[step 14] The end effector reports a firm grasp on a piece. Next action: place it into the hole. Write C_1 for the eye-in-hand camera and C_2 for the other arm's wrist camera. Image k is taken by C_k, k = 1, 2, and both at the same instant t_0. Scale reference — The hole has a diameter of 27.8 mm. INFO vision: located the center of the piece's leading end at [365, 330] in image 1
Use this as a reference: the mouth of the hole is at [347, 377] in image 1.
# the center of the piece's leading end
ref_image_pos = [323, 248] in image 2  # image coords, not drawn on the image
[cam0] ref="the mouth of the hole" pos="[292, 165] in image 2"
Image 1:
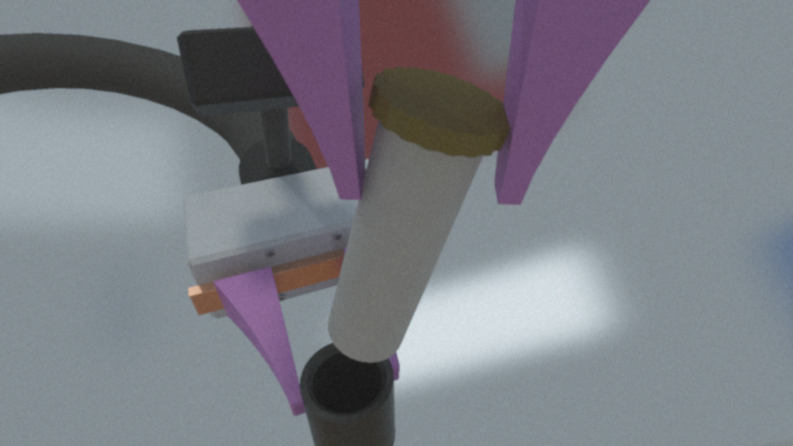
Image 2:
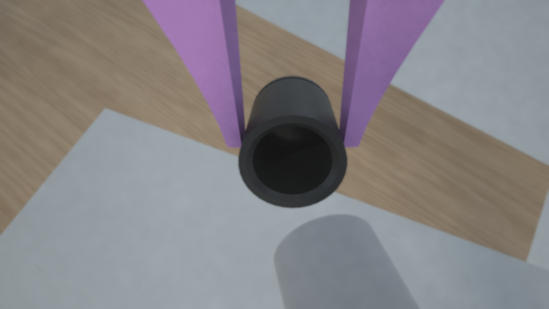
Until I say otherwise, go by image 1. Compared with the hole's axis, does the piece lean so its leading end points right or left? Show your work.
Leading end at [365, 330]
50 mm back along its center line: [402, 222]
If it were straight, that would be at [355, 216]
The difference has a component of 45.4 px right
At about 3.55 px/mm, that's 45.4 / 3.55 = 12.8 mm
Its tail end leans asin(12.8 / 50) = 15° that way, so its leading end points left
So: Left
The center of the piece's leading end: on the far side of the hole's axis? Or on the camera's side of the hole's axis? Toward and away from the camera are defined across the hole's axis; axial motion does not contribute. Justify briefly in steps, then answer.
Image 1: leading end at [365, 330], hole at [347, 377]
Image 2: leading end at [323, 248], hole at [292, 165]
Let g be the gap along the axis, d the offset away from image 1's camera, and s the offset to the right in image 1
s ≈ 8.8 mm
In image 1 it looks 14.4 mm out along the axis: 0.55 g + 0.83 d - 0.04 s = 14.4
In image 2 it looks 21.5 mm out along the axis: 0.53 g - 0.83 d + 0.18 s = 21.5
Solving: g = 32.1 mm, d = -3.5 mm
So: Camera's side
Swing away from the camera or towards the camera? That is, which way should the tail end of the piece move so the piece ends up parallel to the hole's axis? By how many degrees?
3 degrees away
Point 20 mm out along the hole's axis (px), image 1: [342, 346]
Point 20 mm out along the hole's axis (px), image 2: [292, 202]
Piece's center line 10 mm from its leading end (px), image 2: [337, 282]
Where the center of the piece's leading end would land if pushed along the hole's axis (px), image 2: [314, 178]
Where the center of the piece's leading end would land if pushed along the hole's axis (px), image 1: [370, 381]
